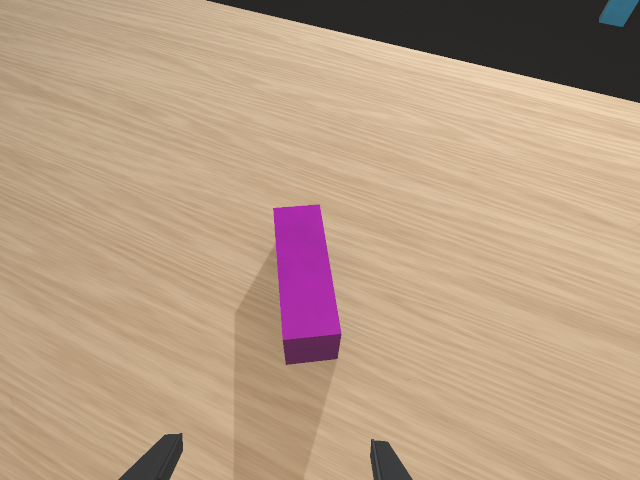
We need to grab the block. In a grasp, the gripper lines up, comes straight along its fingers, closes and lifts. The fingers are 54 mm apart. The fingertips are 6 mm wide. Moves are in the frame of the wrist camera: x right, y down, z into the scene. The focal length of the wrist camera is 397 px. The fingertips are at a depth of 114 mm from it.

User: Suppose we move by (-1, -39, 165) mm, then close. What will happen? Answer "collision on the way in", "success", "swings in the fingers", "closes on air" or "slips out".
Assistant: success

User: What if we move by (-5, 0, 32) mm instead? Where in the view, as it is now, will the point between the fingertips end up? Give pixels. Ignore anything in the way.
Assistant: (272, 399)

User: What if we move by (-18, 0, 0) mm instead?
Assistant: (214, 444)

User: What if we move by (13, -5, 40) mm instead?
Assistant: (321, 378)

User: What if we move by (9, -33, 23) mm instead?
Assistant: (308, 315)

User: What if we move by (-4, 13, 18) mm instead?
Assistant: (271, 456)

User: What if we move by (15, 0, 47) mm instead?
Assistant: (326, 385)

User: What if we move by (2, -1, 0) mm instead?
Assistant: (282, 440)
